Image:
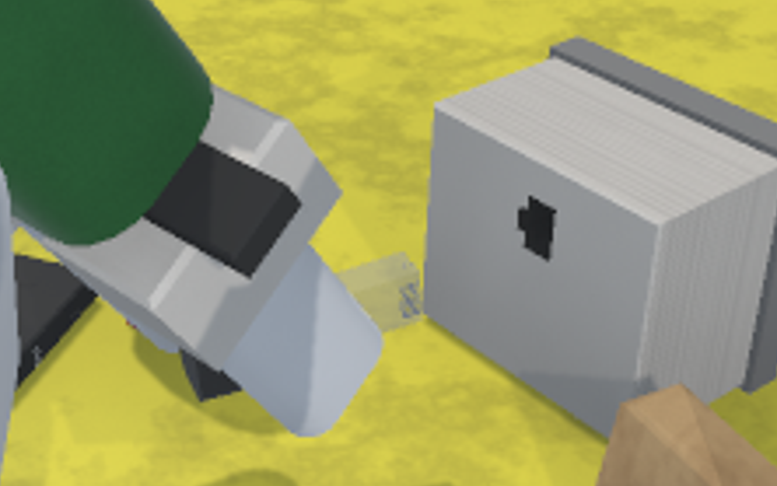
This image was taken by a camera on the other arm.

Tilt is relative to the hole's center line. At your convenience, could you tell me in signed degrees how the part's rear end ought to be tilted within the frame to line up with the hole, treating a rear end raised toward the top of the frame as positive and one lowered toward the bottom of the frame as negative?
-6°
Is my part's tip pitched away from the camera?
No.
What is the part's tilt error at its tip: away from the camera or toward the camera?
The tip is off by 17° toward the camera.
